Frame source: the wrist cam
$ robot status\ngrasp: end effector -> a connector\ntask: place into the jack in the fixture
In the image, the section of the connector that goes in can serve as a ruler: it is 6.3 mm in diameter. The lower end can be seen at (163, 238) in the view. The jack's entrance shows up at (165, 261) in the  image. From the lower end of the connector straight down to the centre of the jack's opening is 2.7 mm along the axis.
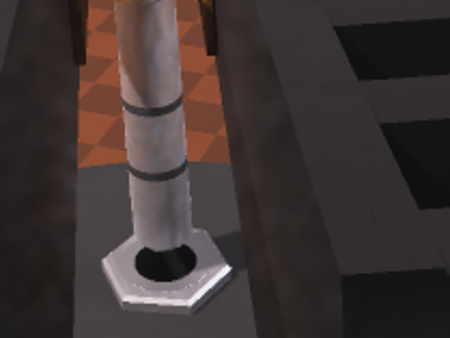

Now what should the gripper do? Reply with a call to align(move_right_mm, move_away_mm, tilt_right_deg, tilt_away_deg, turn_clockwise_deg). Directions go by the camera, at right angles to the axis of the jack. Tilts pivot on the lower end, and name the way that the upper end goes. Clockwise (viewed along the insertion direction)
align(0.0, -0.2, 0, 0, 0)

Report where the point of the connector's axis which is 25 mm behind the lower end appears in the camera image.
(146, 26)

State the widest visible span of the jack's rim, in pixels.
63 px

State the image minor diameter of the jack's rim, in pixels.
41 px

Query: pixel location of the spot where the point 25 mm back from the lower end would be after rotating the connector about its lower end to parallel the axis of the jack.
(146, 26)

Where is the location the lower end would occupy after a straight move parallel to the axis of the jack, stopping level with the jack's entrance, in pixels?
(165, 259)

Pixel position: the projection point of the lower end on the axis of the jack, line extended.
(163, 239)

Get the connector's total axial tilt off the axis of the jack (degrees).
0 degrees
